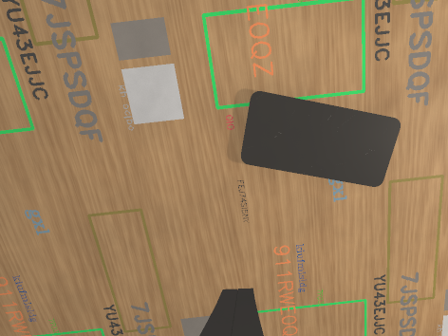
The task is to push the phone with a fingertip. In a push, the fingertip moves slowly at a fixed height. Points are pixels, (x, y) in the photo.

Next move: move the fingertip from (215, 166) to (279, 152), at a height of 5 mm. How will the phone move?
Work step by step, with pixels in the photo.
In the photo, it goes mostly right.
The center of mass is at (319, 140).
The push's line passes through the center of mass.
Pushing right, through the center of mass, slides it with almost no turn.
Answer: It slides along with almost no turn.
